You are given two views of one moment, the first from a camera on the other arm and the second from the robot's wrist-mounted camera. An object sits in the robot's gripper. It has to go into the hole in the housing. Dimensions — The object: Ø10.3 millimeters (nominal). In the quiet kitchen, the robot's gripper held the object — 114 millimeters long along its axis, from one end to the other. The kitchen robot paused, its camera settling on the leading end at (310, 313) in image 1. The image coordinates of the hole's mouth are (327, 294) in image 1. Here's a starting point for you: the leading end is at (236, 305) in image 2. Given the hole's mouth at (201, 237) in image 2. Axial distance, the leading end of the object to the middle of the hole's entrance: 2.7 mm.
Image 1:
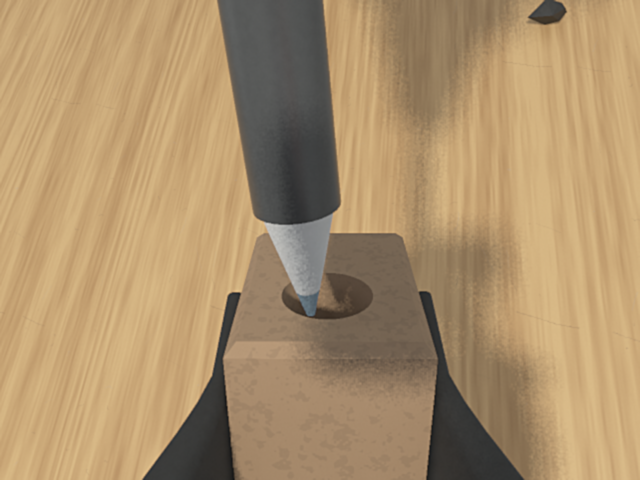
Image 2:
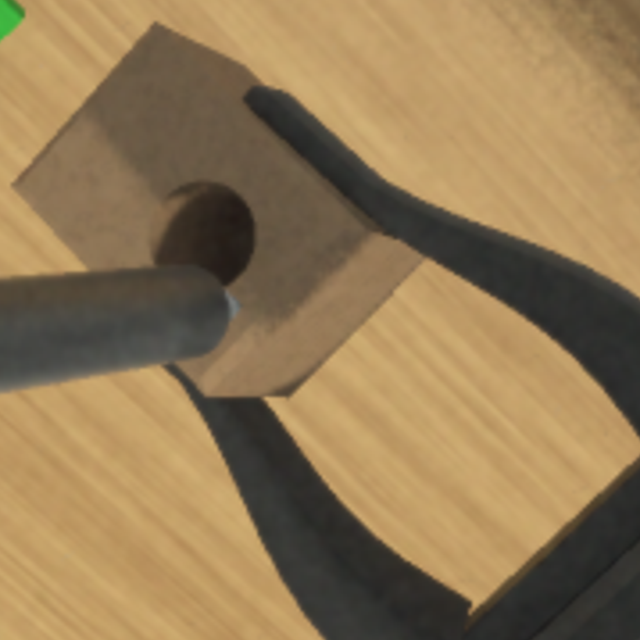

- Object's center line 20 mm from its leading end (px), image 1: (291, 165)
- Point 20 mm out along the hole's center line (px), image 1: (327, 160)
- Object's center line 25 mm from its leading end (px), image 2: (147, 316)
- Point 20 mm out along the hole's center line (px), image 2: (136, 222)
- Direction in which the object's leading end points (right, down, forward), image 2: [0.50, -0.07, 0.87]
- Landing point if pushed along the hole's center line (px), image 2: (244, 306)
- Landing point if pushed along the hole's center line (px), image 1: (311, 331)
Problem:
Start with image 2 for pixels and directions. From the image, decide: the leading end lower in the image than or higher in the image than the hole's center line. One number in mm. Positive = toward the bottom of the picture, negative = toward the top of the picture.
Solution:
7
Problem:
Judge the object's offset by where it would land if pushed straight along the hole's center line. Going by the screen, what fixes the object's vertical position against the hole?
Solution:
Bring it higher
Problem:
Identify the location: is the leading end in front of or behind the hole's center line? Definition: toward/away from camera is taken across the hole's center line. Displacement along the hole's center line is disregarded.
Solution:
In front
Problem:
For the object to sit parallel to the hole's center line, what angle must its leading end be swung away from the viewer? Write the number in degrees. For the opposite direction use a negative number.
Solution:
1
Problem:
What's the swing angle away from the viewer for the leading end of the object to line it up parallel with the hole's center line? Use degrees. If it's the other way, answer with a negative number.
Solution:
1
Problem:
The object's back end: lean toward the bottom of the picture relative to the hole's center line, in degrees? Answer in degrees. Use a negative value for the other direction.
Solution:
6
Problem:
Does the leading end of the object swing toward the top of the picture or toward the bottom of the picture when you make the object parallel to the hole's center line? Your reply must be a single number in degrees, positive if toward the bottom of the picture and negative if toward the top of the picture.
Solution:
6
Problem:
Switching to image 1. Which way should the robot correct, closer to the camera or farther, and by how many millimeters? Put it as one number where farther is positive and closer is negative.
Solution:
+9 mm
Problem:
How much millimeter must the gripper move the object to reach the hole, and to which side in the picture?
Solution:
2 mm to the right
